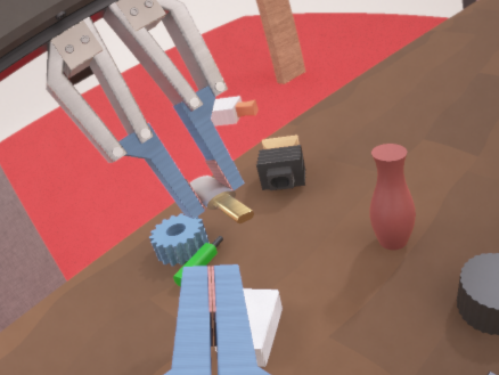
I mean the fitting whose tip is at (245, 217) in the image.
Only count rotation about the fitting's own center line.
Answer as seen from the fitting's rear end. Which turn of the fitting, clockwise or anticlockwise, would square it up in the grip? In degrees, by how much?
clockwise, 13.2°
